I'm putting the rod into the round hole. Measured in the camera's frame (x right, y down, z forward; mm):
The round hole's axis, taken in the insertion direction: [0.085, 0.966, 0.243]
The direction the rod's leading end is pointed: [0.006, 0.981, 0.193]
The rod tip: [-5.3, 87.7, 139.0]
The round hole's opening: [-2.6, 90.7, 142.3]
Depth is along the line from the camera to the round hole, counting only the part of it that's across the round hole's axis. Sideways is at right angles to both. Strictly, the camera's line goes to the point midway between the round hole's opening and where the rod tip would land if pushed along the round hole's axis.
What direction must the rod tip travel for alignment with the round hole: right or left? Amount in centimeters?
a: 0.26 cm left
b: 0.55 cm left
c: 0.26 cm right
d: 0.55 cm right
c
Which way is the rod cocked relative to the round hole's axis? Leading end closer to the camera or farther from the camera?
Closer
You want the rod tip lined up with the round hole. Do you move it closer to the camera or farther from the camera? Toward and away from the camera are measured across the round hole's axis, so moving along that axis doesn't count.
Farther
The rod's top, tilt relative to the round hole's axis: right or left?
Right
